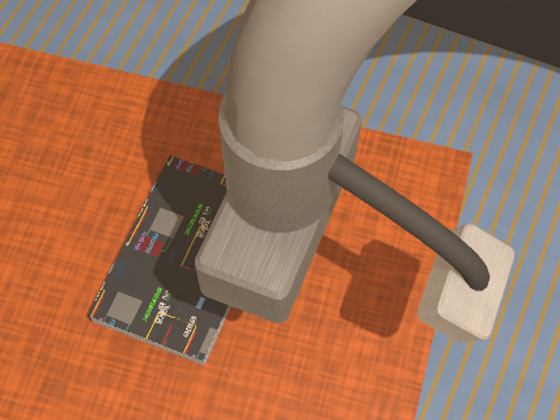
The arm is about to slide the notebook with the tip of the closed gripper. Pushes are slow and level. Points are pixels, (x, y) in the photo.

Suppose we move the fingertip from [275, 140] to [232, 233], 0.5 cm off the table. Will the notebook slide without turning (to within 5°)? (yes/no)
no
